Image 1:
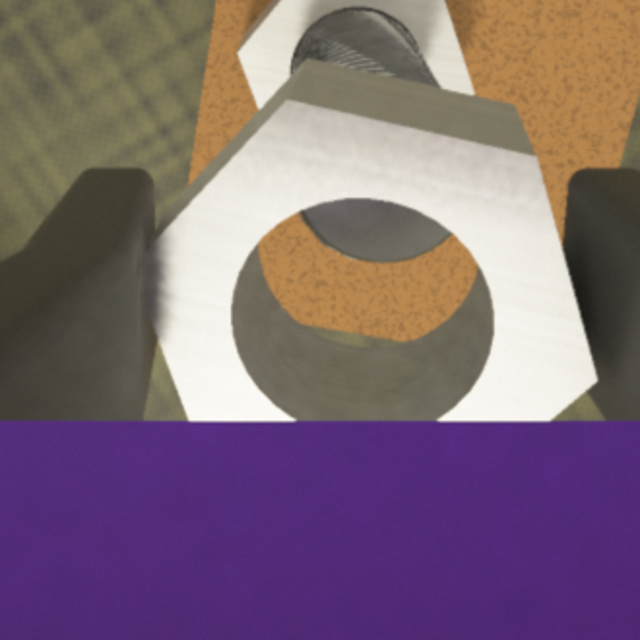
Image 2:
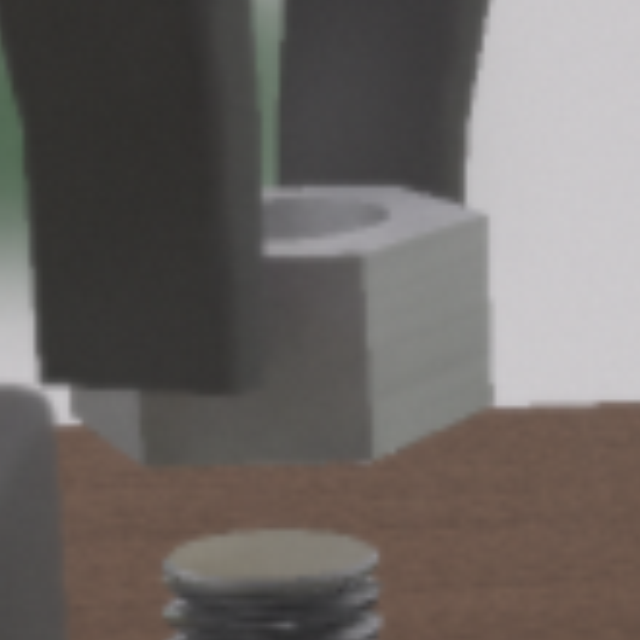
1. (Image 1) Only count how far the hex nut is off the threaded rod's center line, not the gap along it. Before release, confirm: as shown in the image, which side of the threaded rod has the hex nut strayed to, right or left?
Left

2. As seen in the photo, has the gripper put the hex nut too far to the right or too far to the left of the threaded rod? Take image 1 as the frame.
It has put it too far to the left.

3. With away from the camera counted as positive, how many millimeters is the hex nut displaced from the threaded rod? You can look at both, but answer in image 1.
2.3 mm

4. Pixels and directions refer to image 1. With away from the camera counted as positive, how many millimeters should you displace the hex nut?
-2.3 mm

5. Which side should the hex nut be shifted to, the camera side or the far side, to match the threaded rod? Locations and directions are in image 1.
The camera side, 2.3 mm.

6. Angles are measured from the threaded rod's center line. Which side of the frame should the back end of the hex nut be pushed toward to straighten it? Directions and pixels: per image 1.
Right
